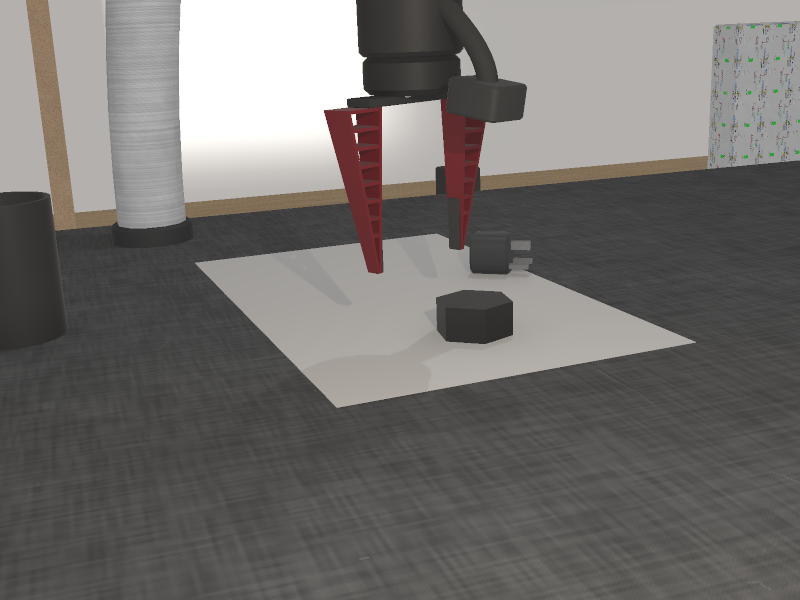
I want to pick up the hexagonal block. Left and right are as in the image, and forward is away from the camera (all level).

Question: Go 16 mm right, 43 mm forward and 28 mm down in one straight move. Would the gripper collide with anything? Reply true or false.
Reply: false
